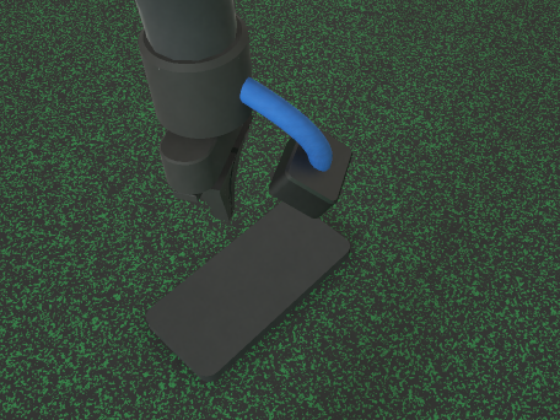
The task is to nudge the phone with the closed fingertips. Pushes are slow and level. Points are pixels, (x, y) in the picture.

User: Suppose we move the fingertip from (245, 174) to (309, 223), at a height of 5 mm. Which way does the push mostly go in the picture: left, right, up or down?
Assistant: right

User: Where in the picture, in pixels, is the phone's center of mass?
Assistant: (252, 282)

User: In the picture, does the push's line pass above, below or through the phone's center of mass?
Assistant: Above it

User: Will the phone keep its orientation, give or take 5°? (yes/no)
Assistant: no
